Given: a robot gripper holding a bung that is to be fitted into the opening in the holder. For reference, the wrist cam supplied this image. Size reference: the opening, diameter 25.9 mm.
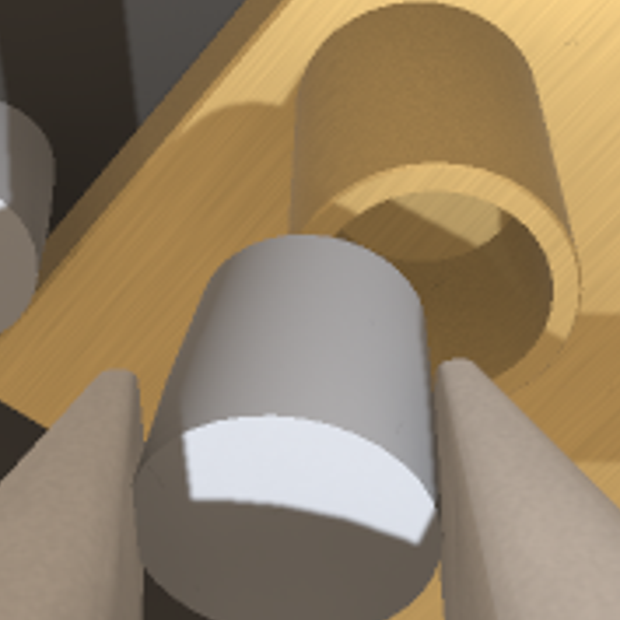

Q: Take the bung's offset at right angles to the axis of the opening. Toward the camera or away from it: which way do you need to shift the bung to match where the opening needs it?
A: Away
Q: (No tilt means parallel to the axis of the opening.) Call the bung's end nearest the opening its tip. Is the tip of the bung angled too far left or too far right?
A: Too far right
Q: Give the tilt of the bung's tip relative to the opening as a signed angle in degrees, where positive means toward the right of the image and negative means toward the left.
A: +5°
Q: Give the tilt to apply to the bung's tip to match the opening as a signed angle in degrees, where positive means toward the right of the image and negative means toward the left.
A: -5°
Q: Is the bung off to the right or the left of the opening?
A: It's off to the left.
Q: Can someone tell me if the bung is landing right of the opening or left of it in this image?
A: It's landing left of it.
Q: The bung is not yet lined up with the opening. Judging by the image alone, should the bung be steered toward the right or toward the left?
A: Toward the right
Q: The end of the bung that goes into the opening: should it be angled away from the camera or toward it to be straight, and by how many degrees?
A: Away from the camera, 6°
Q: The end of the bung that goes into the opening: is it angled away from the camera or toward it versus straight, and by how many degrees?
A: Toward the camera, 6°
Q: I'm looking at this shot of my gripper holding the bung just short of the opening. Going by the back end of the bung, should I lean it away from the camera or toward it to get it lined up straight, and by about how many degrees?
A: Toward the camera, 6°
